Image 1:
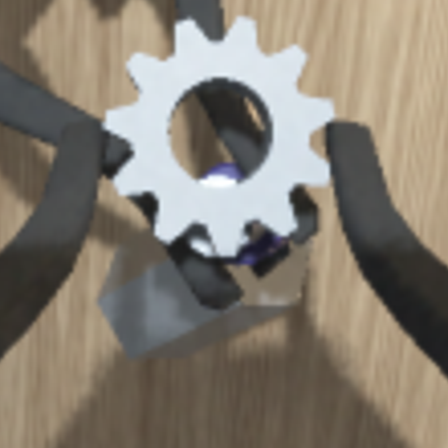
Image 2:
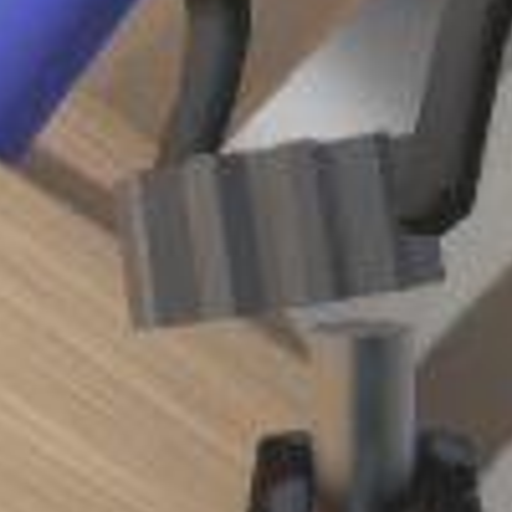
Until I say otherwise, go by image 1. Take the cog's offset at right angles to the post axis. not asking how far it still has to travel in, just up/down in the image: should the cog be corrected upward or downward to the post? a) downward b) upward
a
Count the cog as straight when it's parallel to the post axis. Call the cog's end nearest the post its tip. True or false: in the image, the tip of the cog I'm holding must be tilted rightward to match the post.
True
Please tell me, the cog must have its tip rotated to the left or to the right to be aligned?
To the right.
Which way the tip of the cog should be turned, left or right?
It should be turned to the right.
